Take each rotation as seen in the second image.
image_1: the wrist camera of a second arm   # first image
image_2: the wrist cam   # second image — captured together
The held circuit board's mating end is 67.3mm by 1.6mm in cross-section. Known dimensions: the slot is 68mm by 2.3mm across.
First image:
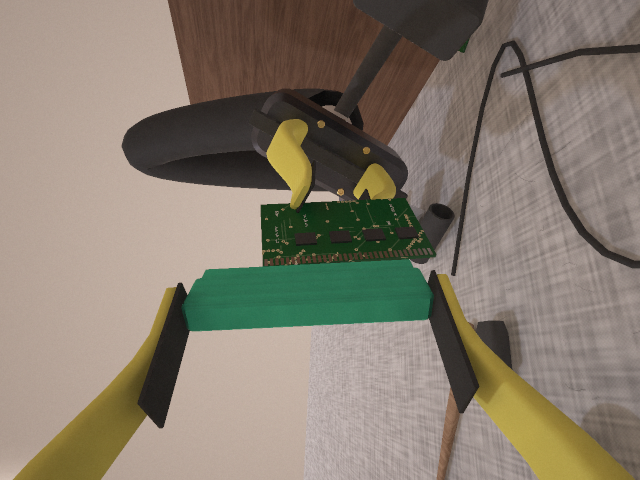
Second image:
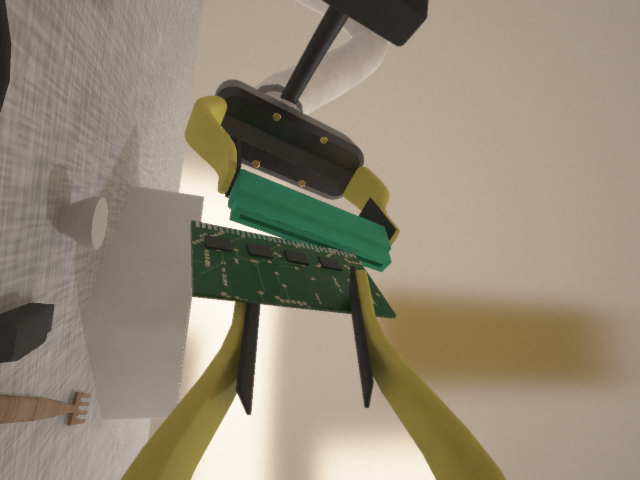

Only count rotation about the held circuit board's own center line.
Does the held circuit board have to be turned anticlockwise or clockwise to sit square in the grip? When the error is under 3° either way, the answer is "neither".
anticlockwise
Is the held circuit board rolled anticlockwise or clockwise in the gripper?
clockwise
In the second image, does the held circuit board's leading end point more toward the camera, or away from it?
away
